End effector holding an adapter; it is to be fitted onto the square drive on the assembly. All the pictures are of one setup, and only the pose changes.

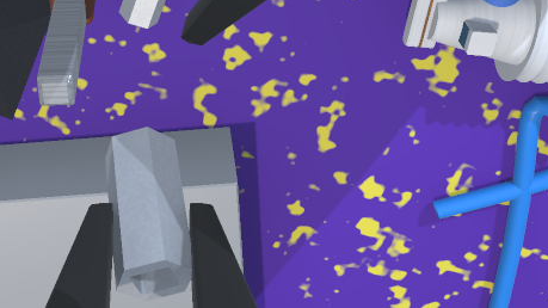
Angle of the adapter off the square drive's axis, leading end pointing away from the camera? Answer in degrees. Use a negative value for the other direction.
-17.2

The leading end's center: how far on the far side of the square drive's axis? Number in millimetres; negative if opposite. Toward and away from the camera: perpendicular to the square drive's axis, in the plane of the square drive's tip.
8.8

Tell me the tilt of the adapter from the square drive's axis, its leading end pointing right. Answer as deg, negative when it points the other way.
-8.1
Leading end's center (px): (139, 147)
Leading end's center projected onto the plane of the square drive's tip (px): (139, 141)
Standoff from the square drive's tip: 2.0 mm

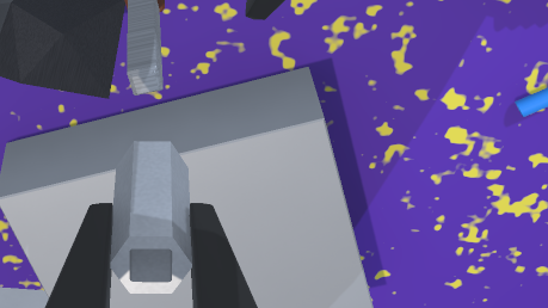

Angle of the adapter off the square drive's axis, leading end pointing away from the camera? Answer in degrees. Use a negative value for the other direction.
5.6

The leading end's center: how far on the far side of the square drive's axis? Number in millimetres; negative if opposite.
3.8

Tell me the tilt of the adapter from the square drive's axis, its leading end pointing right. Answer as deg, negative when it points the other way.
1.4
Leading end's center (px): (152, 166)
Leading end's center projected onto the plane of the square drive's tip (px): (150, 98)
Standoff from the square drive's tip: 20.7 mm

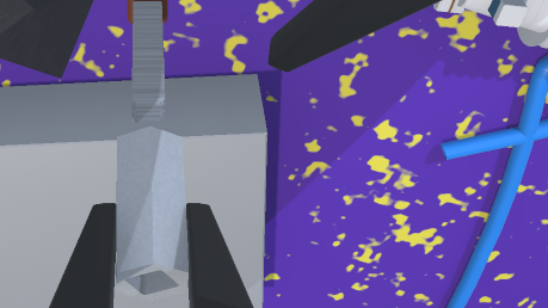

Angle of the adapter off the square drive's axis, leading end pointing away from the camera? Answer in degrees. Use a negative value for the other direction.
-11.2

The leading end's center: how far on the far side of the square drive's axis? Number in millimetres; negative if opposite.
0.1

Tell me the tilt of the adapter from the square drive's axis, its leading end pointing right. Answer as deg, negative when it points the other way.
-0.7
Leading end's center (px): (148, 145)
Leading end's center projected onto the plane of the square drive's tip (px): (148, 113)
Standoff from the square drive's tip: 8.5 mm

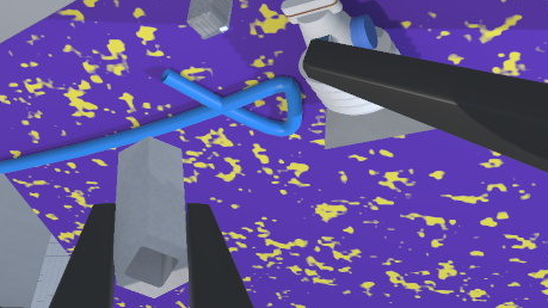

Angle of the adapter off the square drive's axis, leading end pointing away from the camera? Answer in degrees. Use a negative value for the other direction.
21.6

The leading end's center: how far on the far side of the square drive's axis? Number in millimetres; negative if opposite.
7.5

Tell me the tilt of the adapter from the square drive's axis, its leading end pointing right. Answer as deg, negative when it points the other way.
-7.7
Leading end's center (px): (151, 164)
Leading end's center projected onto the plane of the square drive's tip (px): (175, 46)
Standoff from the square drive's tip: 28.7 mm

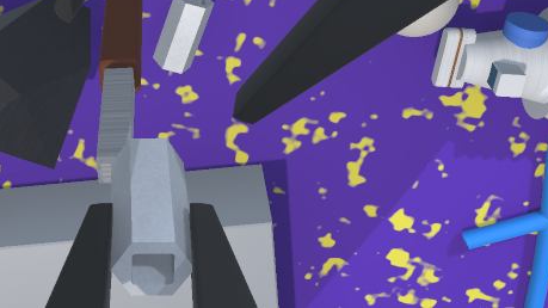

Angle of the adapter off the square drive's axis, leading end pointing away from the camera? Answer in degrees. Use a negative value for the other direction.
-2.2

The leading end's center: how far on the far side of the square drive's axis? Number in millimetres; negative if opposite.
-3.1

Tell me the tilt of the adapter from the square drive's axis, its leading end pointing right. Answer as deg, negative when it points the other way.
-2.3
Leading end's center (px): (147, 162)
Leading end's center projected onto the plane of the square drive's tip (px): (147, 160)
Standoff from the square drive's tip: 0.5 mm

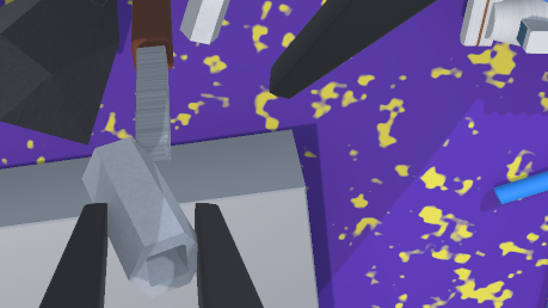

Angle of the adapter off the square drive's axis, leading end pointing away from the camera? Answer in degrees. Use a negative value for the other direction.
1.0

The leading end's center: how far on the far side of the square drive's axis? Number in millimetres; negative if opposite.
-0.3

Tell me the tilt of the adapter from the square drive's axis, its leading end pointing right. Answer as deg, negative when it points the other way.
-20.4
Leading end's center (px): (115, 165)
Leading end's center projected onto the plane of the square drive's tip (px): (116, 150)
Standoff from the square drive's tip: 4.4 mm

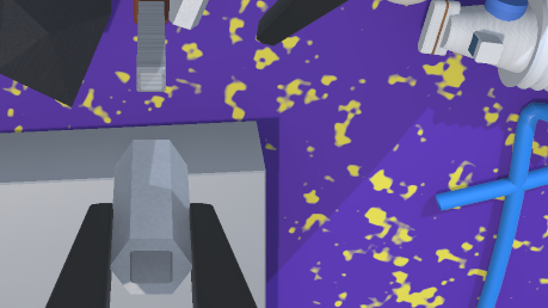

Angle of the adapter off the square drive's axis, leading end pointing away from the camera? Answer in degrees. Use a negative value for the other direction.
0.0

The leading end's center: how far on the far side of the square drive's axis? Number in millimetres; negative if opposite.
0.0

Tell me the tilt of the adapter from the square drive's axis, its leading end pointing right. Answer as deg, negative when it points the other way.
0.0
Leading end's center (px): (151, 164)
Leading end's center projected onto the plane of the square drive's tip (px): (151, 81)
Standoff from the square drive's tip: 28.6 mm

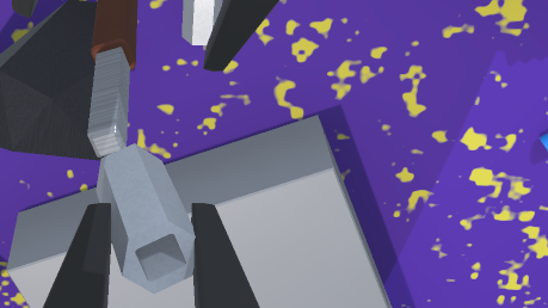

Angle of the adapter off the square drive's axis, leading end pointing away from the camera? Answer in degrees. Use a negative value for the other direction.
9.0

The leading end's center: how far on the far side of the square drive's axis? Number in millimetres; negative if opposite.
-2.4

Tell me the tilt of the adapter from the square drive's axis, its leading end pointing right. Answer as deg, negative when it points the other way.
-12.2
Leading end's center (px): (128, 175)
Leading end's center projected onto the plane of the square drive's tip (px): (130, 135)
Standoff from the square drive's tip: 12.2 mm
